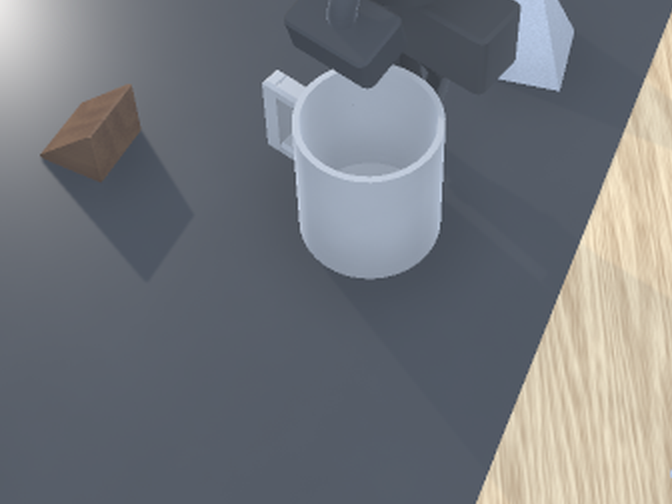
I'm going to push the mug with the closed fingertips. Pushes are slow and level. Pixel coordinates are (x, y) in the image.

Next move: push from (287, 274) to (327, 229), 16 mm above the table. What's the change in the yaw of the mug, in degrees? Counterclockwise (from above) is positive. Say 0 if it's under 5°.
0
